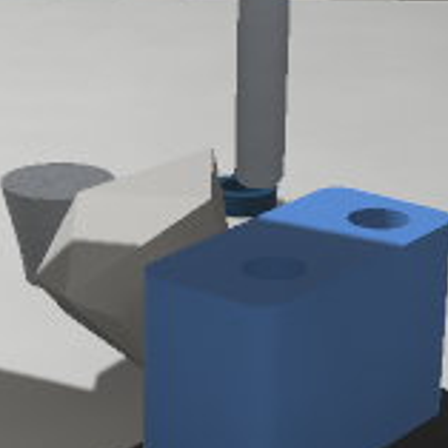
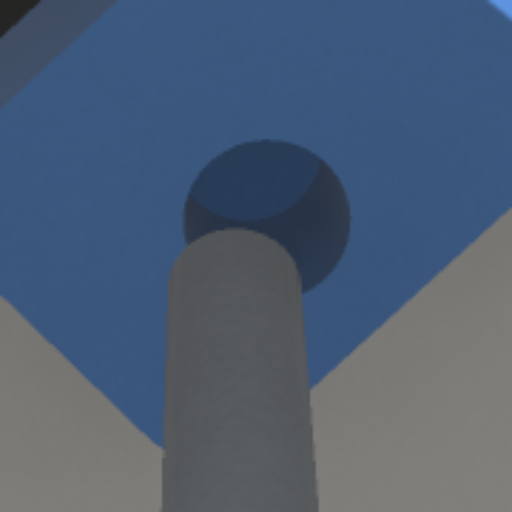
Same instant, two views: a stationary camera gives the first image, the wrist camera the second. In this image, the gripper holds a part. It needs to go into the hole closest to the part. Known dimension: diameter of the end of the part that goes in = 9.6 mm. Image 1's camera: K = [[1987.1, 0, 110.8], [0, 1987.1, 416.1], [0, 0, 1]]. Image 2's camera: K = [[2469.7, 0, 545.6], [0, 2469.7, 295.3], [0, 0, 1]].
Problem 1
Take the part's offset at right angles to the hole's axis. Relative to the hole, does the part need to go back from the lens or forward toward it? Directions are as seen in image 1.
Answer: Back from the lens, 0.7 mm.
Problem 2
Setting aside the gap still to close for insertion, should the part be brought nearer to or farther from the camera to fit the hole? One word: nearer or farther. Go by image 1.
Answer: farther
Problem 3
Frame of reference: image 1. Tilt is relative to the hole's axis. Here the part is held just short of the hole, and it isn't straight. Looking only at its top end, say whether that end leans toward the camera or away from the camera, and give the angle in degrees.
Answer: Toward the camera, 12°
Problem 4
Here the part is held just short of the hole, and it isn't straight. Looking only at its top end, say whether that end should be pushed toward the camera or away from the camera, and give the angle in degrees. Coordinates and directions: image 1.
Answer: Away from the camera, 12°
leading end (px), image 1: [259, 177]
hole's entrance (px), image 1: [274, 267]
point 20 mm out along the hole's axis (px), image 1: [277, 171]
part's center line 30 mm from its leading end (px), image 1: [263, 36]
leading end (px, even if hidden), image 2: [234, 282]
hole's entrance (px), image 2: [267, 221]
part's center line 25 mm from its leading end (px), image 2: [238, 455]
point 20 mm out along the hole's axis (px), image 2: [284, 285]
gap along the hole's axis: 19.0 mm
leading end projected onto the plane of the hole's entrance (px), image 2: [222, 222]
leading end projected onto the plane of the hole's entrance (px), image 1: [256, 268]
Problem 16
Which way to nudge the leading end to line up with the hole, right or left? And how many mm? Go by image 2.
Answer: right, 3.6 mm
